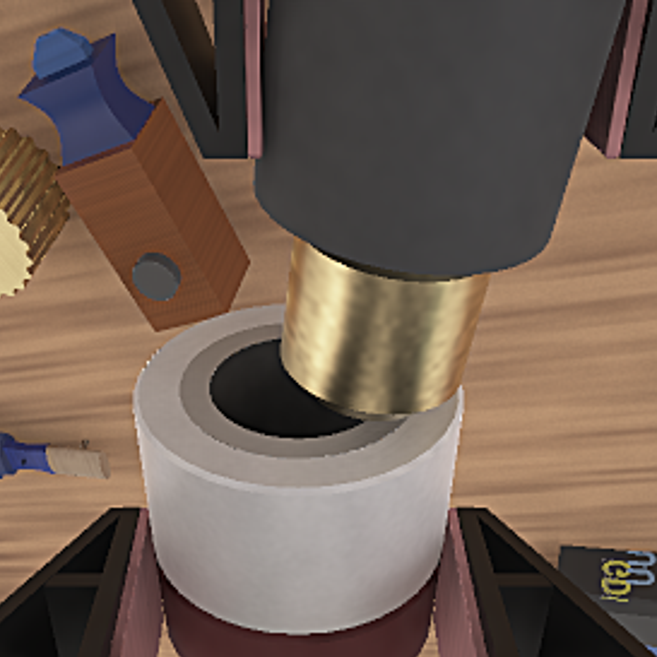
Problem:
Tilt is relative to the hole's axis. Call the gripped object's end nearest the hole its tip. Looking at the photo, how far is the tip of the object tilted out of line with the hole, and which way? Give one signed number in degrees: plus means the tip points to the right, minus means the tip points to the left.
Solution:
-6.8°

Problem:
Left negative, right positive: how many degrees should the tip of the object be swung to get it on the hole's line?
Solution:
6.8°

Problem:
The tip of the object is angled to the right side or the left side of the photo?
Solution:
It is angled to the left side.

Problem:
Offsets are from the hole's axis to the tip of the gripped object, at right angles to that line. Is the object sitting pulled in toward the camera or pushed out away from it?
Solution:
Pulled in toward the camera, 2.7 mm.

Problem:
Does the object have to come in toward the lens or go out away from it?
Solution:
out

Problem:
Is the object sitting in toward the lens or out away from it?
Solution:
in

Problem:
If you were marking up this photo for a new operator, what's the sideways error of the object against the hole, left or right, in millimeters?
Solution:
Right, 5.3 mm
